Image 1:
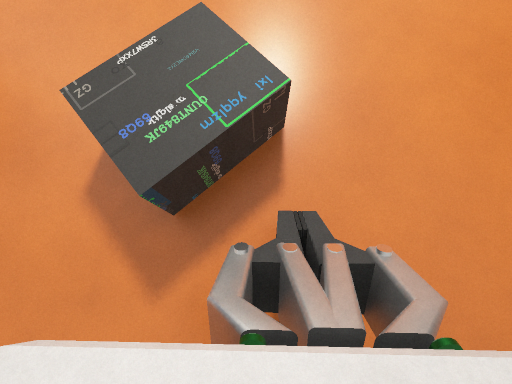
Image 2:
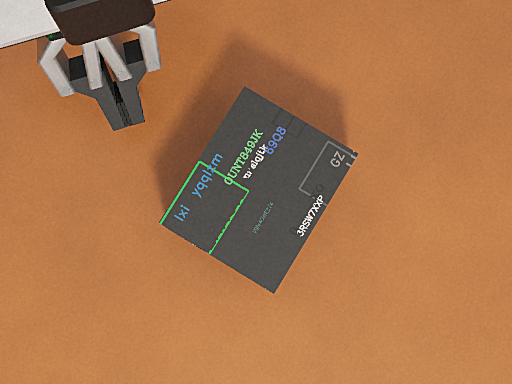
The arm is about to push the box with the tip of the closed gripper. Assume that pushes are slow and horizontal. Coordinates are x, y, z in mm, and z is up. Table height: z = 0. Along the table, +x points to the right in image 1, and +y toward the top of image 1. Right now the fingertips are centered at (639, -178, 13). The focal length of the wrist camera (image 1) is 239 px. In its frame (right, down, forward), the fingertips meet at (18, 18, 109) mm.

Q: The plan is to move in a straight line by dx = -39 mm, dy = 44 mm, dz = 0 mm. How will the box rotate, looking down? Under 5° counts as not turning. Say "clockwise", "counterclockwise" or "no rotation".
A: no rotation
